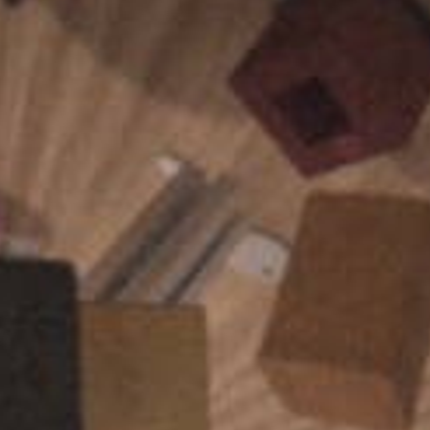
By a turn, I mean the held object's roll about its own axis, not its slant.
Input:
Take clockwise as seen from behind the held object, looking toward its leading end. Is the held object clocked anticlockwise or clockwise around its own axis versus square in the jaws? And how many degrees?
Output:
clockwise, 31°
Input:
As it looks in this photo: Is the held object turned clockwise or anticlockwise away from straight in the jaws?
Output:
clockwise
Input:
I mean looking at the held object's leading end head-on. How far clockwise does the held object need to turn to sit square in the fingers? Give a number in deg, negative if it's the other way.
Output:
+31
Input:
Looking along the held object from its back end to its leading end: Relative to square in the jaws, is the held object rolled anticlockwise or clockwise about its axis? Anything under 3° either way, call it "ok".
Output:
clockwise
